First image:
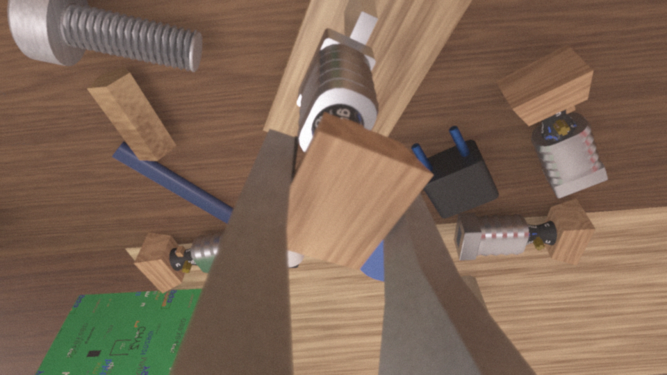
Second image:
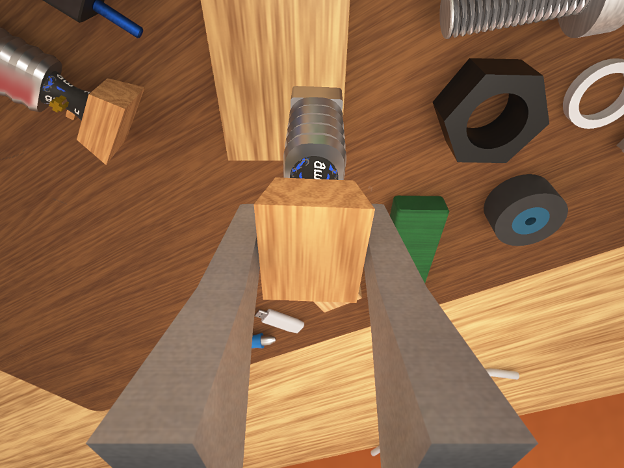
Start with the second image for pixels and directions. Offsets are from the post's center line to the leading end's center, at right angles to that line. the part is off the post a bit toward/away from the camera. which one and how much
toward, 13.9 mm

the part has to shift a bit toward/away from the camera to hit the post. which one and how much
away, 13.9 mm

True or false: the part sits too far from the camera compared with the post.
False

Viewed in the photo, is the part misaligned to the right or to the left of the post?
Right

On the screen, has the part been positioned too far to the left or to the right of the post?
It has been positioned too far to the right.

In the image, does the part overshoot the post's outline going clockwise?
Yes.

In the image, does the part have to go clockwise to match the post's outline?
No.

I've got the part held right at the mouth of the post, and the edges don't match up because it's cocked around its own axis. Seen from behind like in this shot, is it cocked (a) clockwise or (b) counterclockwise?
a

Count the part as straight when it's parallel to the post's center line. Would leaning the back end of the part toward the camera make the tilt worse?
No

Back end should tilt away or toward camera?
toward

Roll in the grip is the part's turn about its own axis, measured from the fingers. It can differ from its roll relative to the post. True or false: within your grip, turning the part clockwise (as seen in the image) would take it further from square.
True

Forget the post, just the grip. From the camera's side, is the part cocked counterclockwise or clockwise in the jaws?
clockwise

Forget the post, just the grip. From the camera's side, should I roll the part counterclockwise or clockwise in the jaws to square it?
counterclockwise
